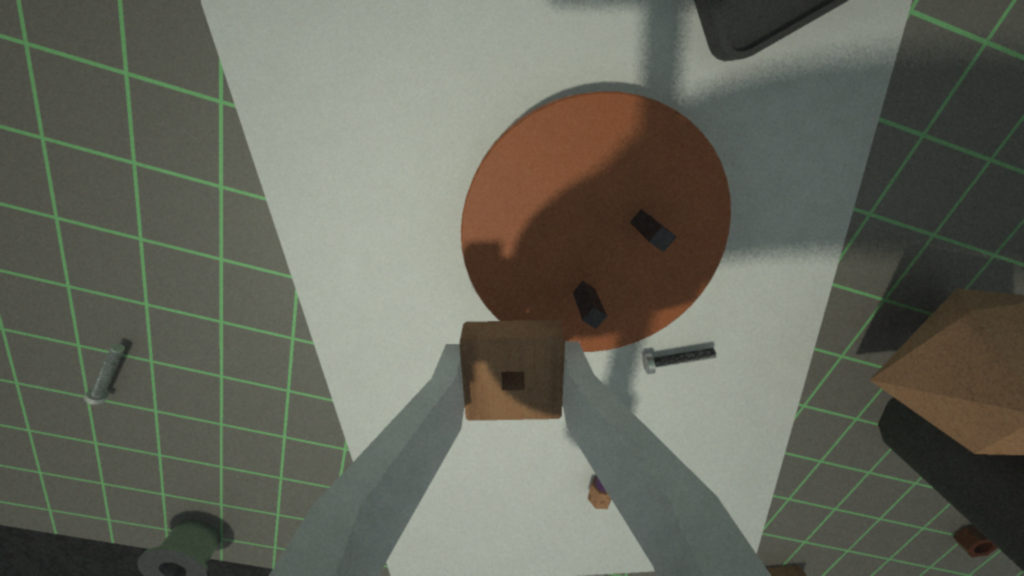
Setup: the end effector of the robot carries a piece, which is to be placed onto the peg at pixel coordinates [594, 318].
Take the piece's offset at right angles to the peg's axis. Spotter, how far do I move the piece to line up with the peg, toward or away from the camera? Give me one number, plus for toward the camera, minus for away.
+8.2 mm
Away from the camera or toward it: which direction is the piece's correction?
Toward the camera.
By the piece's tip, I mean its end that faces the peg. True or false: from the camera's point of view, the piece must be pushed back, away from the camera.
False
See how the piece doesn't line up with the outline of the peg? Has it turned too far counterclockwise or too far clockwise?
counterclockwise
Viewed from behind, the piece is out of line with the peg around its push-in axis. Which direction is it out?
Counterclockwise
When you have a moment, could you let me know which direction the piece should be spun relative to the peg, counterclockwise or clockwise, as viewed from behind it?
Clockwise
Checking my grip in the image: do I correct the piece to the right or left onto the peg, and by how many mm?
Right, 36.0 mm
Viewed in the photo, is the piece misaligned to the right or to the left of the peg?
Left
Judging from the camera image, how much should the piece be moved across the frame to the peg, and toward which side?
36.0 mm toward the right
